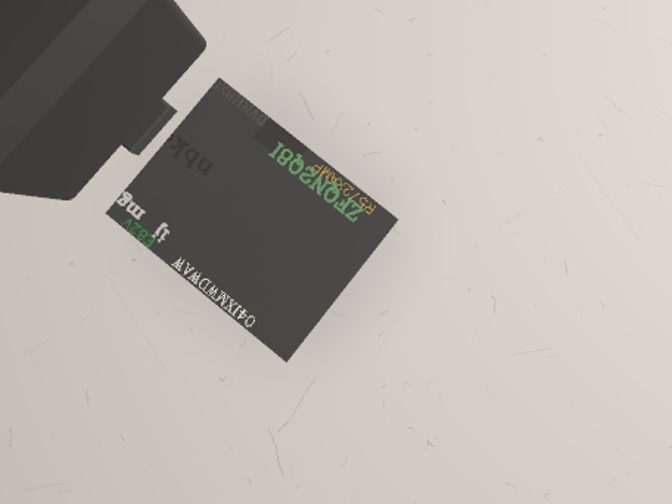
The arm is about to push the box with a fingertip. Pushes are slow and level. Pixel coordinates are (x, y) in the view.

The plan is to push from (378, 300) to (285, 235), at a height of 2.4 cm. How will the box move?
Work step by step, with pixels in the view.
In the view, it goes mostly left.
The center of mass is at (260, 218).
The push's line passes through the center of mass.
Pushing left, through the center of mass, slides it with almost no turn.
Answer: It slides along with almost no turn.
